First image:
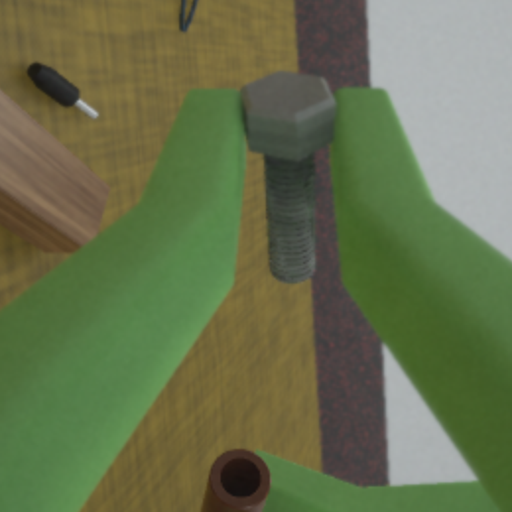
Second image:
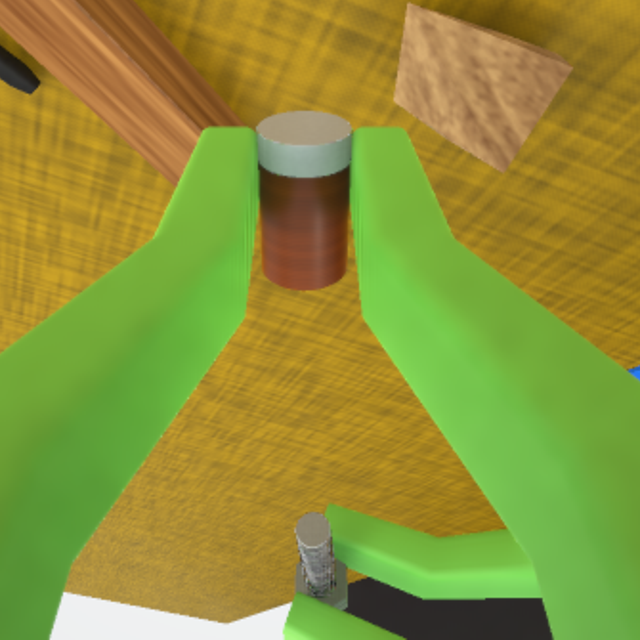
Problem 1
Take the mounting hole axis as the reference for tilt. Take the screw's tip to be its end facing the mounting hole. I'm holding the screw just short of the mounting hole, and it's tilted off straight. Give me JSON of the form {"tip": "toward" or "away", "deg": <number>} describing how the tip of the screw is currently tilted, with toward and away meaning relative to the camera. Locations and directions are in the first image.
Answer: {"tip": "away", "deg": 2}
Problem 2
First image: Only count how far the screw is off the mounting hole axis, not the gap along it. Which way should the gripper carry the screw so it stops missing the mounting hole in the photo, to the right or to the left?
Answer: It should carry it to the right.
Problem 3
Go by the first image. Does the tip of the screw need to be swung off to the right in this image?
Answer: No.
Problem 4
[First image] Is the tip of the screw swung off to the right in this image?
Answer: Yes.
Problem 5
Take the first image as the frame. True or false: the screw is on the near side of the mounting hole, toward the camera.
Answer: True
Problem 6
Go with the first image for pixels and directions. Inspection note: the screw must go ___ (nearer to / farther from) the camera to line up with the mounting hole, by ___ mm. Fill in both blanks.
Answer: Farther from, 2 mm
